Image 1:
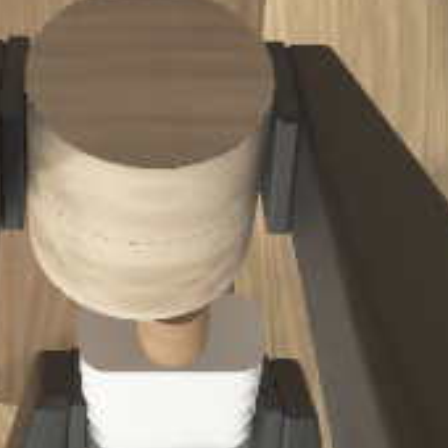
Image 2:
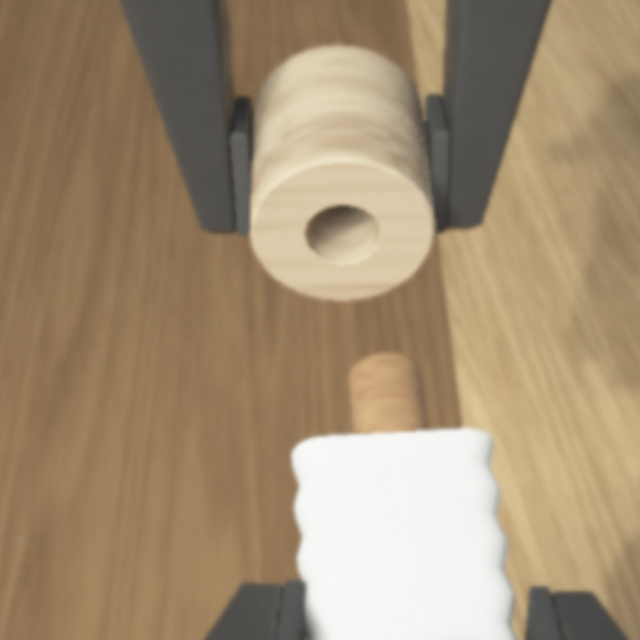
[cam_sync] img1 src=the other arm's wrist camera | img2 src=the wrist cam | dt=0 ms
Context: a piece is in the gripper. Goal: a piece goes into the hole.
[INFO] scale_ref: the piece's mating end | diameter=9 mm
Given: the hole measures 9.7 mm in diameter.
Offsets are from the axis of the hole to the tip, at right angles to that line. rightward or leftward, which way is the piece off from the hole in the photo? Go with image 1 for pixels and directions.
rightward
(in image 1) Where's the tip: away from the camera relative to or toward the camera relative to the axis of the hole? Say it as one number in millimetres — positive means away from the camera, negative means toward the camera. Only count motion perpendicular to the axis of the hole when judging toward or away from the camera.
5.5
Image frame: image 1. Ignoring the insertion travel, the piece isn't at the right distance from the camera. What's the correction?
Bring it closer to the camera.
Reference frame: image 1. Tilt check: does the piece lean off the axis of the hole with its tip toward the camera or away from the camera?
Toward
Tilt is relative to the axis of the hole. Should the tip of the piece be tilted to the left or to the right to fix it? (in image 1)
The tip should be tilted to the right.
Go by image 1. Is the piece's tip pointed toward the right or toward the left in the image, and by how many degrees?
Toward the left, 2°
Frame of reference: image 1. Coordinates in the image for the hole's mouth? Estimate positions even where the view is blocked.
[140, 225]
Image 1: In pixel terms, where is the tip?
[173, 290]
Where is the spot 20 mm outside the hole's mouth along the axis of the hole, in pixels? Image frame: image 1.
[133, 330]
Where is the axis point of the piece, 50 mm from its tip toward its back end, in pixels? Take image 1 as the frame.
[167, 439]
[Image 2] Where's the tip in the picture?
[385, 372]
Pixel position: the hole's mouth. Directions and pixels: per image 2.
[342, 235]
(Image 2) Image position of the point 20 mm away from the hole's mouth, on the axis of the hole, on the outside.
[346, 347]
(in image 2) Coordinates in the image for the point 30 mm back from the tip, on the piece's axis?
[407, 597]
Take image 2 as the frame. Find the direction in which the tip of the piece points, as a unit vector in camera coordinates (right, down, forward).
[-0.08, -0.88, 0.47]
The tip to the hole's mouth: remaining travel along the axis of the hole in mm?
19.4 mm
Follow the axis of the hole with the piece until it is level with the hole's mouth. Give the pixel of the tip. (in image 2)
[379, 264]
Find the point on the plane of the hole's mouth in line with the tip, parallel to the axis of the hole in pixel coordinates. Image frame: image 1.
[183, 188]
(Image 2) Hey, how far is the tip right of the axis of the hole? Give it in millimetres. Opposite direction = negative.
4.6
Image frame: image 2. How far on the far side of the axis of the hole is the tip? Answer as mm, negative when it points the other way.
5.3
